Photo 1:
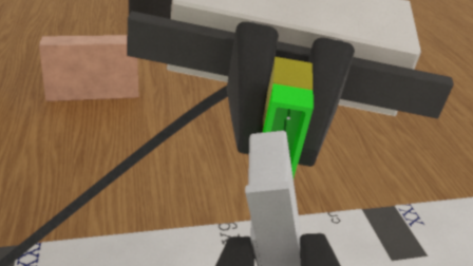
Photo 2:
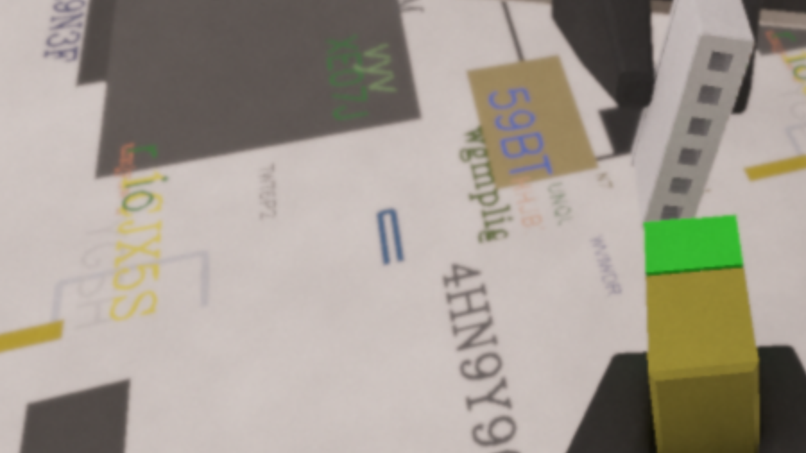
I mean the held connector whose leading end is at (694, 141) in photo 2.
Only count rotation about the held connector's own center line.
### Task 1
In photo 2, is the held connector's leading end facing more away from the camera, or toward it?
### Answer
toward

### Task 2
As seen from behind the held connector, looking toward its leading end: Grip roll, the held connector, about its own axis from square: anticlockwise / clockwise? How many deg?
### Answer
anticlockwise, 5 degrees
